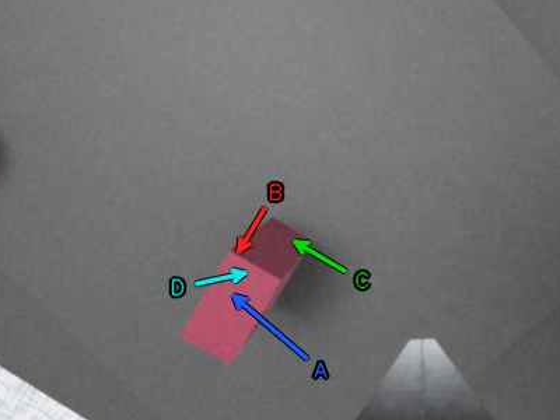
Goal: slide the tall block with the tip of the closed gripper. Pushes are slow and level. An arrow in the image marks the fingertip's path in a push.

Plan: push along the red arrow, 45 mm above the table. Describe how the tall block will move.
It slides, and turns counterclockwise by about 20° (seen from above).

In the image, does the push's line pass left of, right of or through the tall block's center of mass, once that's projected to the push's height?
Left of it

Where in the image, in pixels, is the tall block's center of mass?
[253, 282]

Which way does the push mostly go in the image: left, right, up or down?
down
